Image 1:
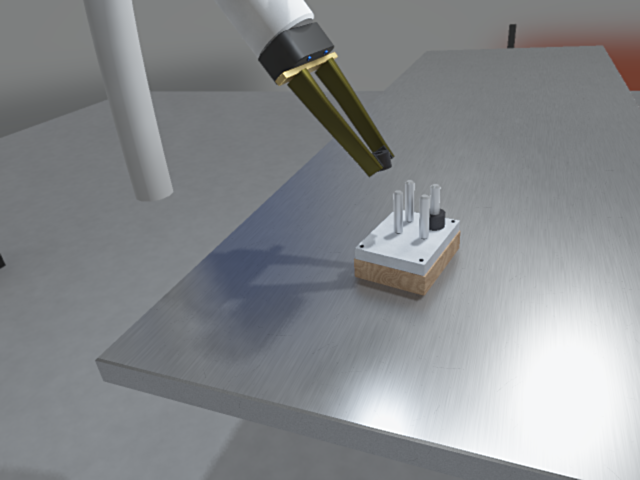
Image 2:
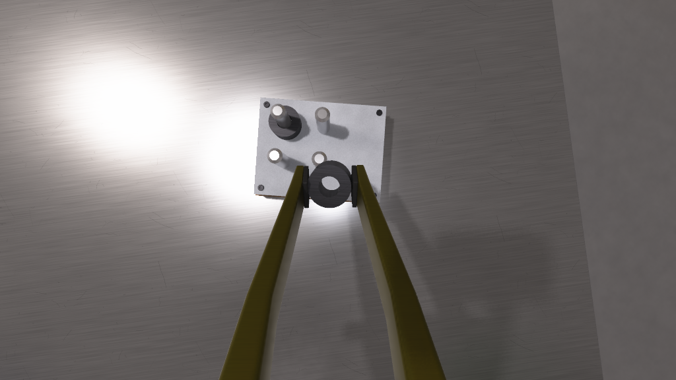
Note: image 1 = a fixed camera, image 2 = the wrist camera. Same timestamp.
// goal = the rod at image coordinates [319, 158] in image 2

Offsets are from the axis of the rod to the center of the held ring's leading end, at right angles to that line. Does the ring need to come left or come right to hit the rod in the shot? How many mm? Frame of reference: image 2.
Left, 8 mm

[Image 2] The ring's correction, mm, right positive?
-8 mm

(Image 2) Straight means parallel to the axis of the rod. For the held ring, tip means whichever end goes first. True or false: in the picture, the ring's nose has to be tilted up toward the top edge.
False

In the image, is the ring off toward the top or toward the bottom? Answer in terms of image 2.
Bottom

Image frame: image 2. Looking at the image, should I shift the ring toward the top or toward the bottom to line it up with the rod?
Shift it toward the top of the image.

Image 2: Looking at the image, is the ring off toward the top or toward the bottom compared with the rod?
It's off toward the bottom of the image.

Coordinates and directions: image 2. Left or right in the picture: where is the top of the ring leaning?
Left

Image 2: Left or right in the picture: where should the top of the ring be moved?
Right

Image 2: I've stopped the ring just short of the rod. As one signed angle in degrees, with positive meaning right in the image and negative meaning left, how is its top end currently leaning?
-4.6°
